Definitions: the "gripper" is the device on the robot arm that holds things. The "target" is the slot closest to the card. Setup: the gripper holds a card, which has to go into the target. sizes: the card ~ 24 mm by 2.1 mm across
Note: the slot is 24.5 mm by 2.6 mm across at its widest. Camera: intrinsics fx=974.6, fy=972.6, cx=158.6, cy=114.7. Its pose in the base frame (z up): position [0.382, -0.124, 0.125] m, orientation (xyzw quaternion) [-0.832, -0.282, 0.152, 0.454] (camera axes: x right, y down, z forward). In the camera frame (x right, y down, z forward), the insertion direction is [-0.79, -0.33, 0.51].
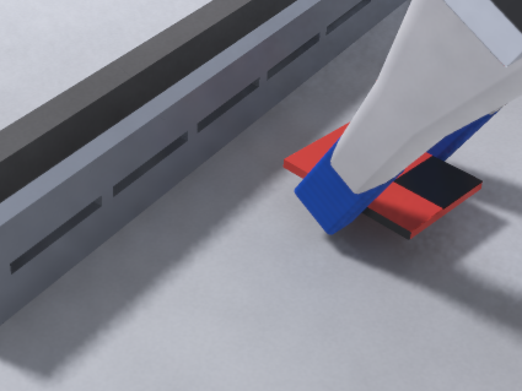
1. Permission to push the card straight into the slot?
Not yet. Swing the card's back end 6.1° up in the image and 9.3° farther from the camera, pivoting on its leading end. Shift the card 6.0 mm closer to the camera. Then push it straight in.

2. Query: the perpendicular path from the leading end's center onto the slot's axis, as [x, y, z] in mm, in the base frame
[0.0, -4.7, 3.8]

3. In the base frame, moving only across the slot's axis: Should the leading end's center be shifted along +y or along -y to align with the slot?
-y

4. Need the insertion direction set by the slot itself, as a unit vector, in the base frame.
[-1.00, 0.00, 0.00]

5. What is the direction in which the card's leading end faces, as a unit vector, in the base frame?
[-0.98, 0.19, -0.01]
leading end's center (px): (320, 141)
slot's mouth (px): (229, 104)
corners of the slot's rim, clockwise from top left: (197, 123), (259, 76), (258, 86), (196, 133)
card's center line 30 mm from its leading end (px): (438, 205)
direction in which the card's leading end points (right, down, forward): [-0.66, -0.40, 0.63]
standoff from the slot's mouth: 20.6 mm
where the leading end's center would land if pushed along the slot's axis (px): (240, 109)
